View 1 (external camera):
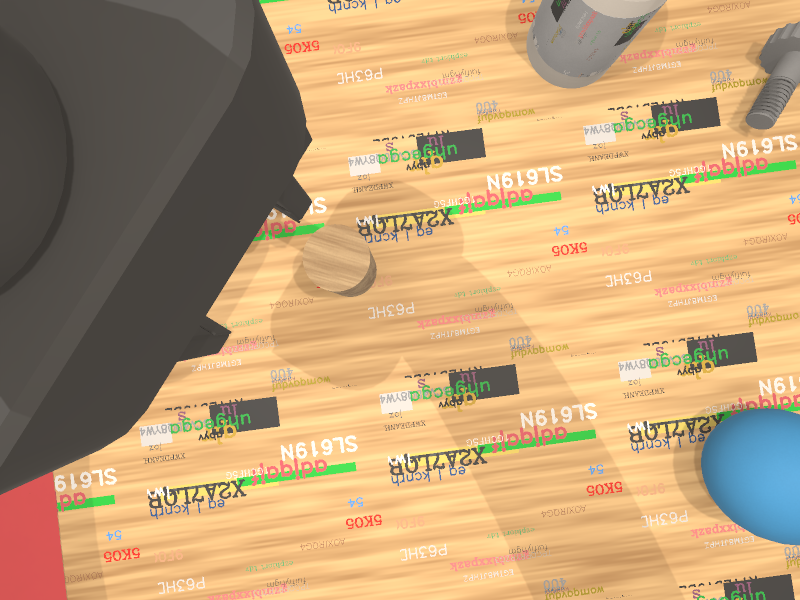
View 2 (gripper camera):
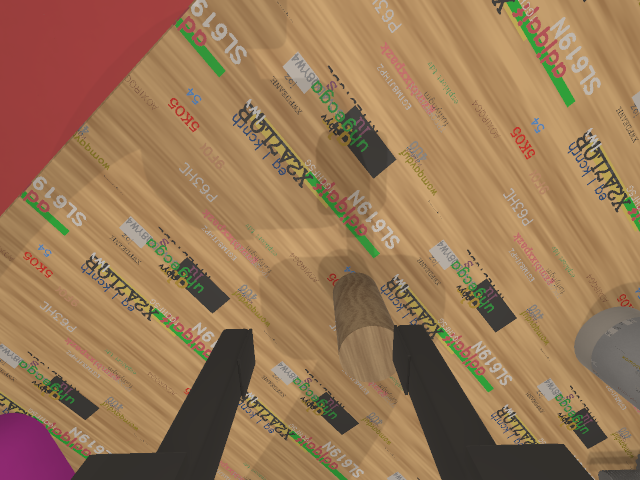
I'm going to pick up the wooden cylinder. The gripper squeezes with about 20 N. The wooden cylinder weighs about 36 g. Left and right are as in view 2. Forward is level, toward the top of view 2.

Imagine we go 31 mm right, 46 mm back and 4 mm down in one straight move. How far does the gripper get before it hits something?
All the way
